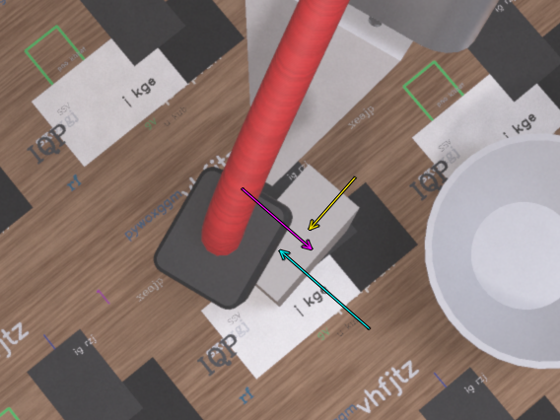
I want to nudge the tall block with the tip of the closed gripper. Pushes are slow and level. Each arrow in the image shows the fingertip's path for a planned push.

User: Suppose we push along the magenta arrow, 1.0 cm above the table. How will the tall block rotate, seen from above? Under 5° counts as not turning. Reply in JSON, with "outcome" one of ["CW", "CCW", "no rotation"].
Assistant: {"outcome": "CW"}
